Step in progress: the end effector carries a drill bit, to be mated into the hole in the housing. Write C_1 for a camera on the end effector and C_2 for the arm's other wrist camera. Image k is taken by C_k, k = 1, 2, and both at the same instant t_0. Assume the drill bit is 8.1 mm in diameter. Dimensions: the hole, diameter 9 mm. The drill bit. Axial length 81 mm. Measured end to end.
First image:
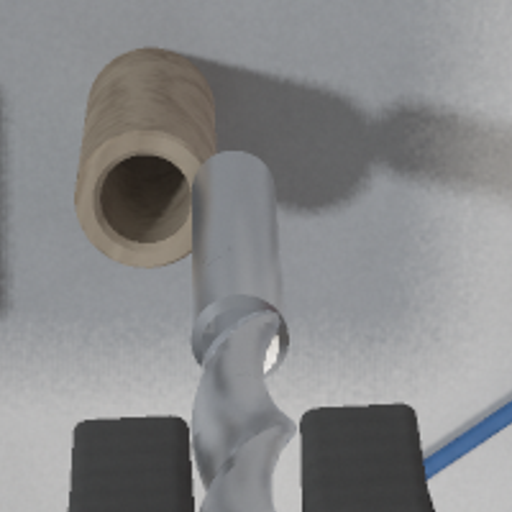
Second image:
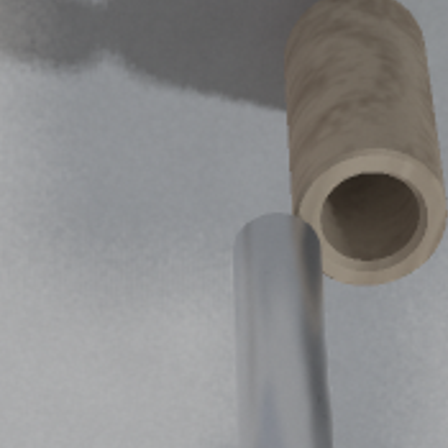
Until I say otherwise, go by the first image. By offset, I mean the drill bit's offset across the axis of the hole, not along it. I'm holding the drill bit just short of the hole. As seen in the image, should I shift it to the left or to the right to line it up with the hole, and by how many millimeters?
To the left, 8.5 mm

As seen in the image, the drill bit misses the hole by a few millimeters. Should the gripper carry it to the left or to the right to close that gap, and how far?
To the left, 8.5 mm

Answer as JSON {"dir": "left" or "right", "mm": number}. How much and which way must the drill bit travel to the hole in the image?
{"dir": "left", "mm": 8.5}

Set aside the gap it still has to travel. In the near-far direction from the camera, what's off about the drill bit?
It's too near the camera.

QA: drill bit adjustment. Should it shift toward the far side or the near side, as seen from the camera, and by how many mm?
Far side, 1.8 mm

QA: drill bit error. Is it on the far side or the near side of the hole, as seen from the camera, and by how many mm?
Near side, 1.8 mm
